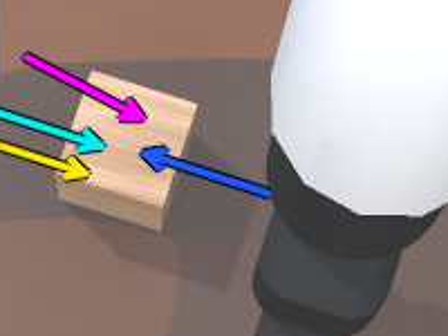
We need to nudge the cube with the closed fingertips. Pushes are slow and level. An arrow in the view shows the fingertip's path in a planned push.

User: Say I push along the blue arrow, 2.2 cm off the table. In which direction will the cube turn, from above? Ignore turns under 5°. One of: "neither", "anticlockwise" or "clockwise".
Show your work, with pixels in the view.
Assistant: The push goes from (268, 193) to (144, 153).
In the view, it goes mostly left.
The center of mass is at (126, 152). Projected to the push's height, it's at (126, 147).
The push's line passes through the center of mass.
Pushing left, through the center of mass, slides it with almost no turn.
Answer: neither
